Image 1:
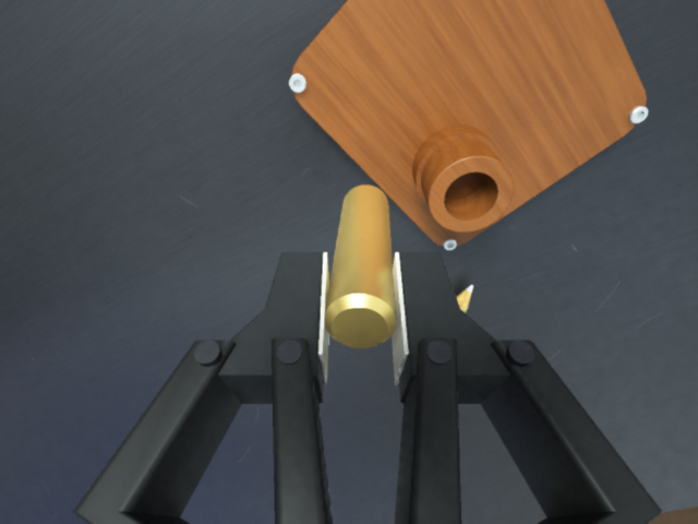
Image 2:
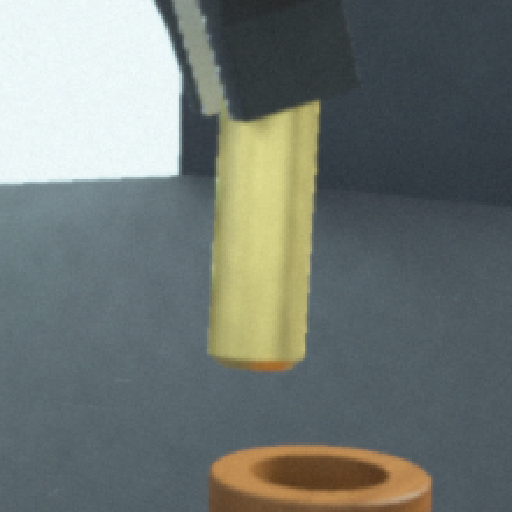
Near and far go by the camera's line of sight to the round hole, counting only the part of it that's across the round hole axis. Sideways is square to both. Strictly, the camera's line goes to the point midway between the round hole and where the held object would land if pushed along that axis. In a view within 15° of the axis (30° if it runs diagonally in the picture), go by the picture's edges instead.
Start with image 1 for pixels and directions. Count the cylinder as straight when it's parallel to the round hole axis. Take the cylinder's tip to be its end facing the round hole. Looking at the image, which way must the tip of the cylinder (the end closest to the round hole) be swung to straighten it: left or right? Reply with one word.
left

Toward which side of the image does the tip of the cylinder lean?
Right

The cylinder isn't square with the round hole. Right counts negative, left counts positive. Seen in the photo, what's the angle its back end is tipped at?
2°

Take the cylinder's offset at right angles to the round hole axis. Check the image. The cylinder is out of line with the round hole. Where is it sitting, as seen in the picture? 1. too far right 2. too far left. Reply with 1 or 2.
2

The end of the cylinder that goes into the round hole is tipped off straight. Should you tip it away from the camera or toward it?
toward

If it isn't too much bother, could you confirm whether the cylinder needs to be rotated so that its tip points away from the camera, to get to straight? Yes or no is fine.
No

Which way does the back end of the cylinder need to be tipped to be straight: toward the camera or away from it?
The back end needs to be tipped away from the camera.

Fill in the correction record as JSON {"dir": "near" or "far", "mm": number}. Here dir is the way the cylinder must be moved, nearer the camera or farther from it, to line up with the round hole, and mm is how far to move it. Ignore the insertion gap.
{"dir": "far", "mm": 15.3}

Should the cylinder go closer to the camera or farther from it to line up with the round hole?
Farther
